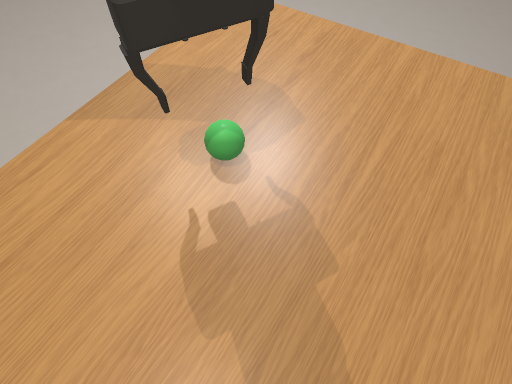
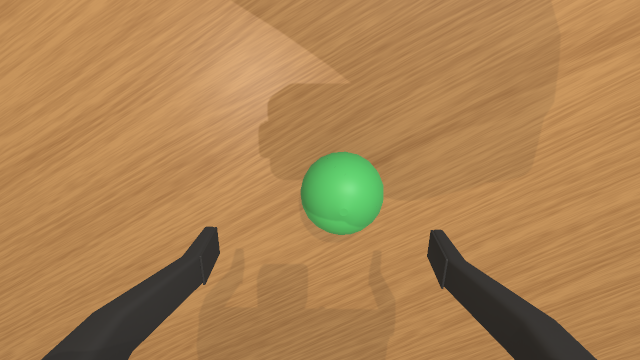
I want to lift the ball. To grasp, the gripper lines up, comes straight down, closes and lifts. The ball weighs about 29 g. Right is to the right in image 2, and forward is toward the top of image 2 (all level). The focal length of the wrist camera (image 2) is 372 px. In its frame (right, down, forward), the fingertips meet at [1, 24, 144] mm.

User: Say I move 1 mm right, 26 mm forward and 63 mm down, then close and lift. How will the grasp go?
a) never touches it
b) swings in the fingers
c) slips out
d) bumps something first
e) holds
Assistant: a

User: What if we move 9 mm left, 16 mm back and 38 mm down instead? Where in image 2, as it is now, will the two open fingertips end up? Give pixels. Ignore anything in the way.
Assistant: [224, 227] and [387, 230]

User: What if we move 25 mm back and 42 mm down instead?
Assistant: [245, 238] and [402, 240]
